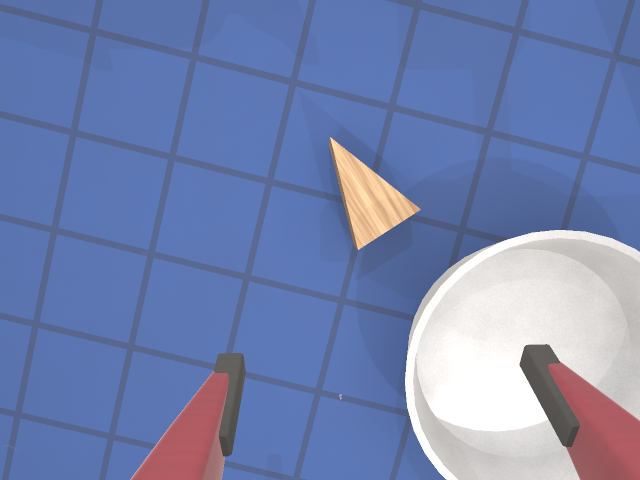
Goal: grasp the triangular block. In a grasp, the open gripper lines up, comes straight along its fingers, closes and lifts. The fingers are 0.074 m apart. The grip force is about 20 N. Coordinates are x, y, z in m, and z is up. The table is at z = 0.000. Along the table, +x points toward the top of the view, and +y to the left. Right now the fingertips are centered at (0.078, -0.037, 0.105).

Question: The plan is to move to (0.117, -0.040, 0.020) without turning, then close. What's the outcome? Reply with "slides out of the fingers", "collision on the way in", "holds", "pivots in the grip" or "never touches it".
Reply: holds

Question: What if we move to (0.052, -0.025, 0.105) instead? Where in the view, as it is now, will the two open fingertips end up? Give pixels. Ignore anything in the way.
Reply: (202, 452) and (473, 445)

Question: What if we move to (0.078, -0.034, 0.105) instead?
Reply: (232, 362) and (508, 354)
